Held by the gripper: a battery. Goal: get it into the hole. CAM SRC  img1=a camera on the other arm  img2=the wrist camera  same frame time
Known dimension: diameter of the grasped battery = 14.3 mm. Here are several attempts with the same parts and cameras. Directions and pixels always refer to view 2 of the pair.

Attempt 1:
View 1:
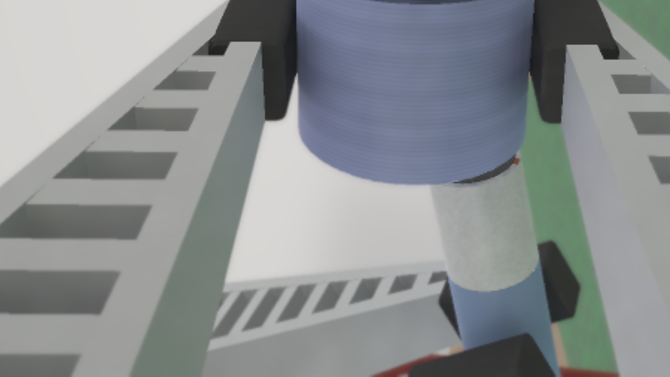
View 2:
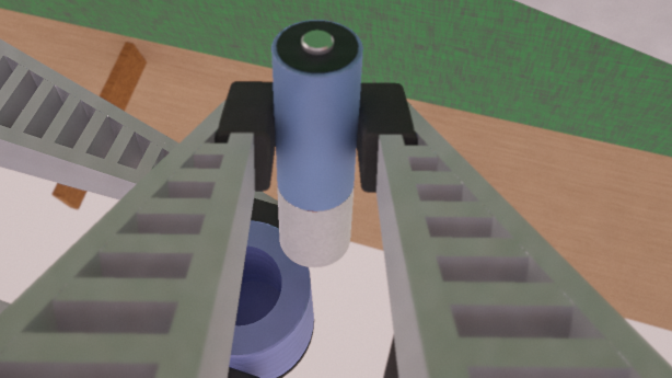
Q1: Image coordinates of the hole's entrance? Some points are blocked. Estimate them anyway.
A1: (241, 284)

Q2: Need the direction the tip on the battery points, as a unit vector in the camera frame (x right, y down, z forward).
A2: [-0.01, 0.76, 0.65]

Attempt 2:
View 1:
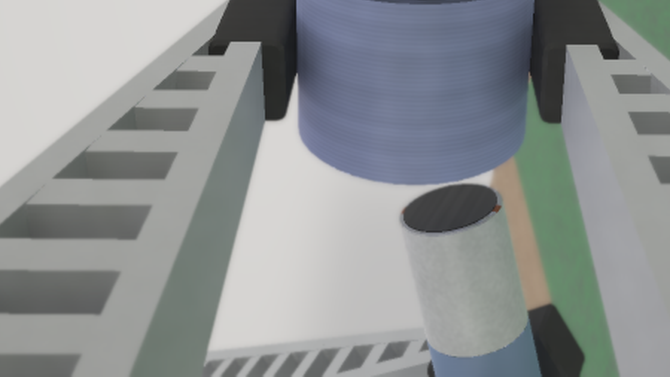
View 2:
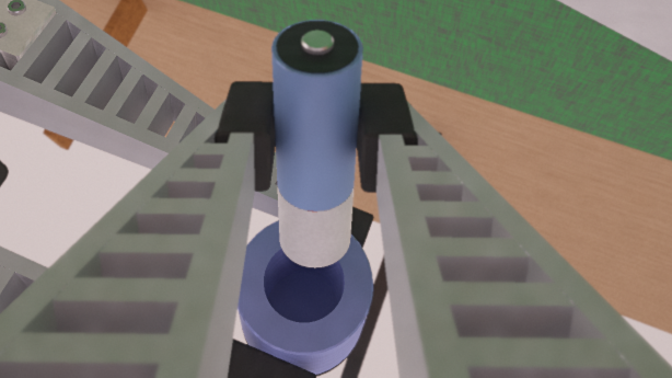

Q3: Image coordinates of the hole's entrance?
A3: (304, 280)

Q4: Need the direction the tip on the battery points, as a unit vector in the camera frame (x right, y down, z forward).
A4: [-0.01, 0.76, 0.65]

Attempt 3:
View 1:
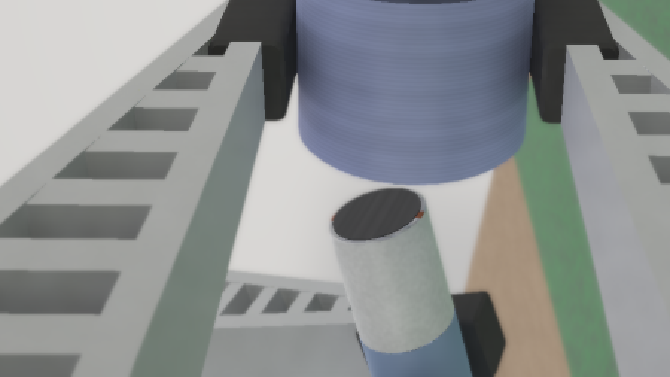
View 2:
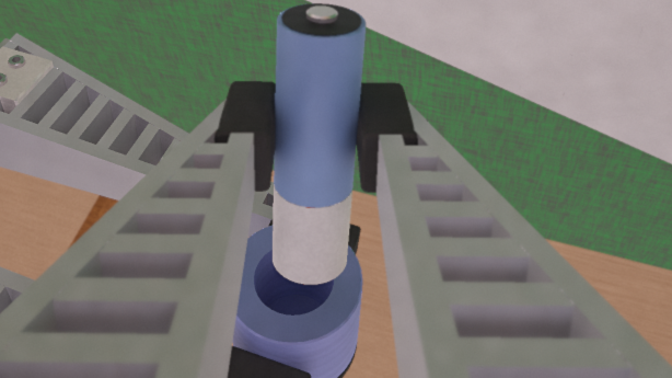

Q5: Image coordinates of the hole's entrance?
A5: (293, 277)

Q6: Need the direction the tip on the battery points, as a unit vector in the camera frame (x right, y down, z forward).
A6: [-0.05, 0.89, 0.45]

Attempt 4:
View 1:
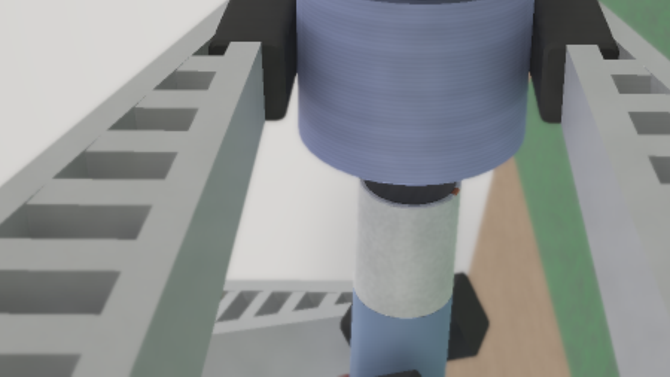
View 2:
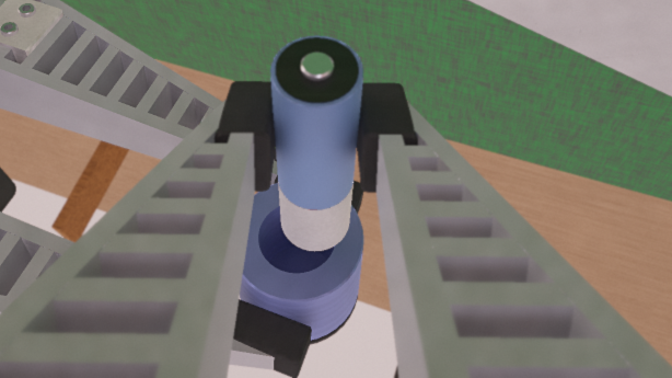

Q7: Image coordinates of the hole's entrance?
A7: (297, 236)

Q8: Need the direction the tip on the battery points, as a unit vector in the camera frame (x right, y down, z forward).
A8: [-0.01, 0.63, 0.77]

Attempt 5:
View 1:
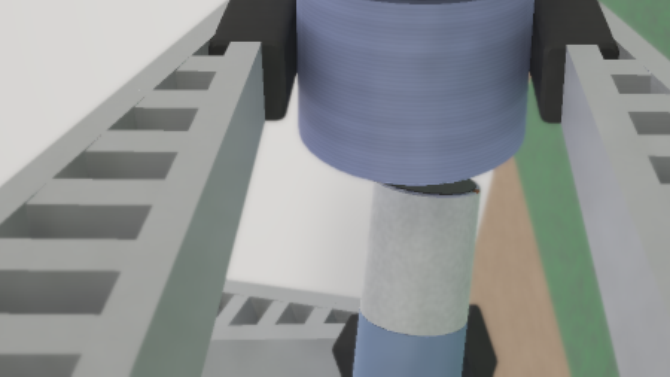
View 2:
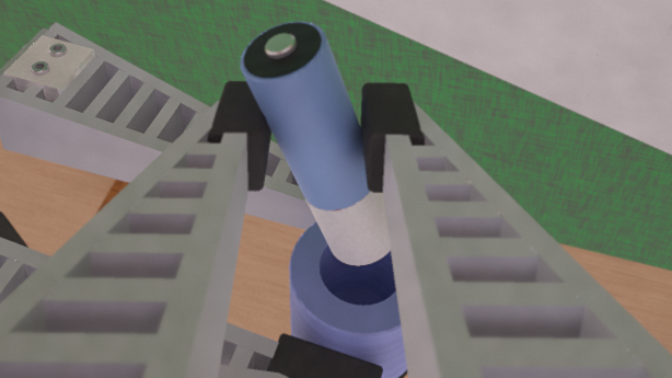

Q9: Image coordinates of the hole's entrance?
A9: (361, 267)

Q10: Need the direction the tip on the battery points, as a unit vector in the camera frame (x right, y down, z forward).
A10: [0.29, 0.73, 0.61]
